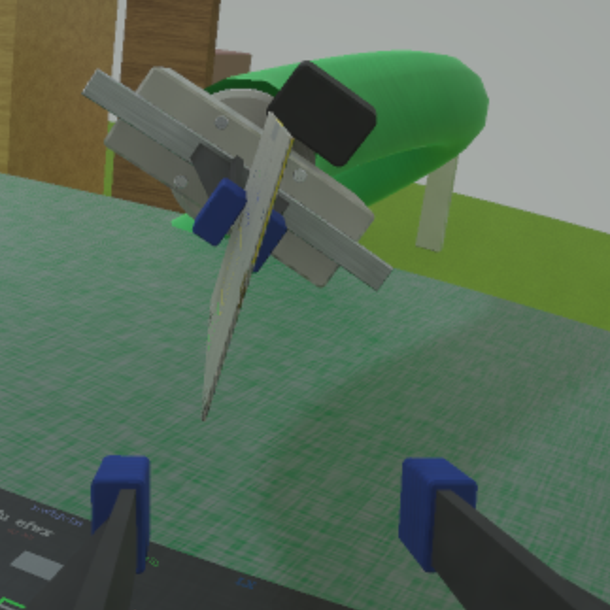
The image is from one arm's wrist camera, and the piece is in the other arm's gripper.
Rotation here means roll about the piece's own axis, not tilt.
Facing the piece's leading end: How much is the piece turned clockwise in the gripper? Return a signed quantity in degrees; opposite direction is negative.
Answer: -17.5
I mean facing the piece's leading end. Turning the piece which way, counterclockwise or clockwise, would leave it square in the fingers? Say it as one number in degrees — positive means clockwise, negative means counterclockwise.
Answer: 17.5
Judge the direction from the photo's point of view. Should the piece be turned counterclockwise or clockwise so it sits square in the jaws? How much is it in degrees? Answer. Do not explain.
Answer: clockwise, 17.5°
